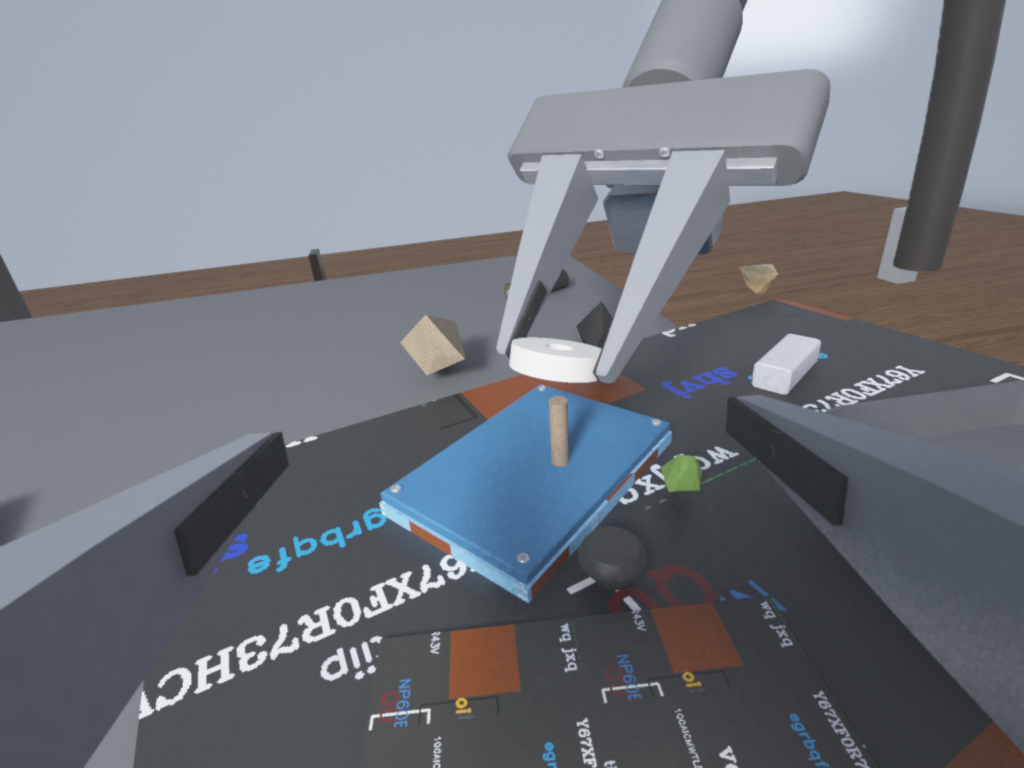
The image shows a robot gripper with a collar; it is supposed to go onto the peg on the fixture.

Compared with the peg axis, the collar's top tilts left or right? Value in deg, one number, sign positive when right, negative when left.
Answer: 9.2
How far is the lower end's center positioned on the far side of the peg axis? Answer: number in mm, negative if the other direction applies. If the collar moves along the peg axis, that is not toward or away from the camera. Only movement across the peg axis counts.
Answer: -1
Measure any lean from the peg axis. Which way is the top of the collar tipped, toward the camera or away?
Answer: away
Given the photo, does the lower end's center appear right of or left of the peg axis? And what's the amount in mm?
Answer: 0 mm
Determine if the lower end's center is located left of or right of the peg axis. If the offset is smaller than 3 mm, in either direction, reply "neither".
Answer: neither
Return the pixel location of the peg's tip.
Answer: (558,400)
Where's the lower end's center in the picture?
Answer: (556,370)
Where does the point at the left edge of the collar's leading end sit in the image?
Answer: (509,364)
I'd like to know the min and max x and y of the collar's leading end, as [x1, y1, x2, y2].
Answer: [509, 359, 603, 382]
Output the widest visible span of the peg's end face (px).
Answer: 19
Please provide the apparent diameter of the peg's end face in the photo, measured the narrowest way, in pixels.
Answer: 9
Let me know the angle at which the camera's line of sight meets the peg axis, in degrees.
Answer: 60.6
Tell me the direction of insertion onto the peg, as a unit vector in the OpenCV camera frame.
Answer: [0.07, 0.89, 0.44]
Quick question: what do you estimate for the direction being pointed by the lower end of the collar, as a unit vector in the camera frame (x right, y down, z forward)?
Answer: [-0.11, 0.97, 0.24]
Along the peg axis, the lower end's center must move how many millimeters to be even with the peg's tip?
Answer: 16 mm
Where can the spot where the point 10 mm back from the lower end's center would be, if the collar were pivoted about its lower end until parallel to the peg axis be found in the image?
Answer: (555,350)
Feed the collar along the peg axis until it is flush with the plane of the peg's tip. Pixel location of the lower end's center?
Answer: (557,401)
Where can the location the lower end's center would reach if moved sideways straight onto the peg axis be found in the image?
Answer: (557,369)
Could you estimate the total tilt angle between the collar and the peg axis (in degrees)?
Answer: 16.3
